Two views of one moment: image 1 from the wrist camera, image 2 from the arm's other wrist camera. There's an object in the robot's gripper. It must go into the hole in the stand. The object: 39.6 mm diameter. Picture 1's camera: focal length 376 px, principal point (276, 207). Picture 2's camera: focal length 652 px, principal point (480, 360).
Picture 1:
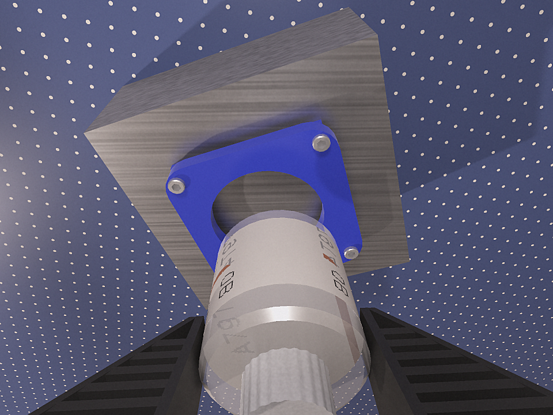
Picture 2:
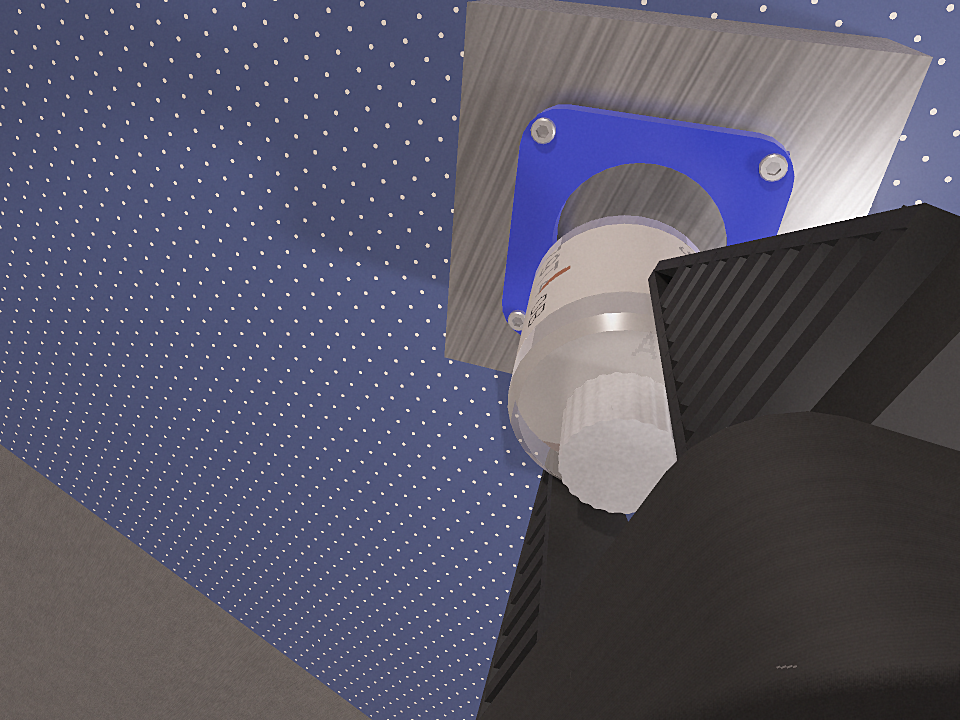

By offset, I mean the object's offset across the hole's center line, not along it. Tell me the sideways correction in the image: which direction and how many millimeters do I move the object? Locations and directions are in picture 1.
Left, 3.2 mm
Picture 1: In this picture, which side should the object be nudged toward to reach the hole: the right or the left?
It should be nudged toward the left.
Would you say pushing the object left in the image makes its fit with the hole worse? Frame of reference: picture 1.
No
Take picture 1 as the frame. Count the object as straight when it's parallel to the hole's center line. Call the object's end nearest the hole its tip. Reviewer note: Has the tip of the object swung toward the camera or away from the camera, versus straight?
The tip has swung 9° away from the camera.
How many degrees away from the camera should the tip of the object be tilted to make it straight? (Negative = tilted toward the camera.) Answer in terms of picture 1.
-9°
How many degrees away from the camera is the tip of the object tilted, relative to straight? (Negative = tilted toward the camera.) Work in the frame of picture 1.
9°
